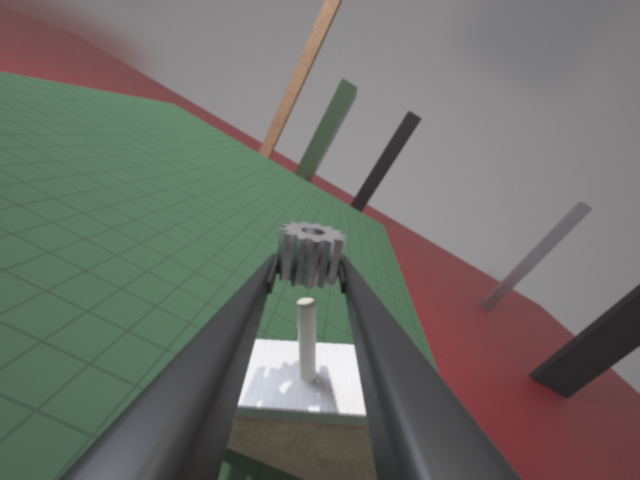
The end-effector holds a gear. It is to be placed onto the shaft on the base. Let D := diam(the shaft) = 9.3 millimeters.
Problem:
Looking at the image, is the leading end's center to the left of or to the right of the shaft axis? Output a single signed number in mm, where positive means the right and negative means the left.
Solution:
0.3
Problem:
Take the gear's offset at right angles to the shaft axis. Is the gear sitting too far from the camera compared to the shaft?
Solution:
Yes
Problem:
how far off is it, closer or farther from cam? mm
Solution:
farther, 8.1 mm
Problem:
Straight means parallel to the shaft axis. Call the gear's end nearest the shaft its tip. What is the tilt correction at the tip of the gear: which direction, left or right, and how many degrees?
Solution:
Right, 9°
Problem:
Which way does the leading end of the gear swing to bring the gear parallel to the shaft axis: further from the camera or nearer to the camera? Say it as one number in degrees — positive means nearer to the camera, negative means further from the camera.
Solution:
-4
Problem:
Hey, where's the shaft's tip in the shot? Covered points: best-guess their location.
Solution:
(306, 303)
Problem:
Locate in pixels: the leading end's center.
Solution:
(306, 273)
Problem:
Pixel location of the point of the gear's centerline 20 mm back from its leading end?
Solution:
(312, 236)
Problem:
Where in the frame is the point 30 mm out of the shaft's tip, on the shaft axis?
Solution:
(305, 247)
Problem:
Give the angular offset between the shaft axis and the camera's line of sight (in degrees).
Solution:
55 deg
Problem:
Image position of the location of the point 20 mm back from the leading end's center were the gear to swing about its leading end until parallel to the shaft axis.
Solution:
(306, 236)
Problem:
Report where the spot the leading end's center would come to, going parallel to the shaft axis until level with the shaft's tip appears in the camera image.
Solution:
(306, 293)
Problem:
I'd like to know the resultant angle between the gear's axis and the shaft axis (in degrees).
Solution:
10 deg
